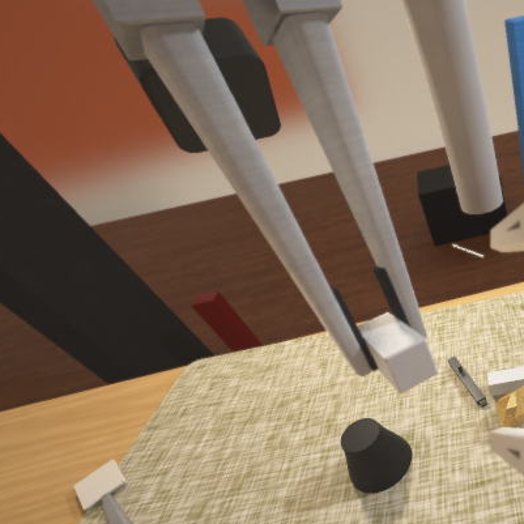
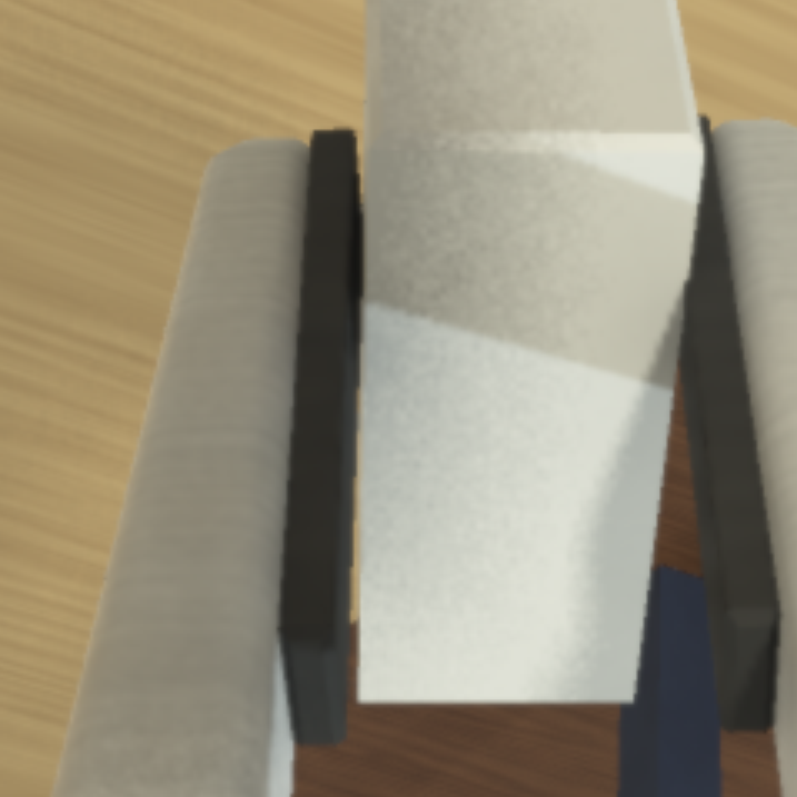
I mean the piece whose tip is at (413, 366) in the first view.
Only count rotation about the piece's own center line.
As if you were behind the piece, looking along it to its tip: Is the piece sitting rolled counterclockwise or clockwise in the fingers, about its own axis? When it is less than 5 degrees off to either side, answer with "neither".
neither

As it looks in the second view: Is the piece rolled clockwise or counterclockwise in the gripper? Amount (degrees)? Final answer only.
counterclockwise, 2 degrees

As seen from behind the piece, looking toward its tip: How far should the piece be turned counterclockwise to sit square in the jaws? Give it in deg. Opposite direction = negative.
-2
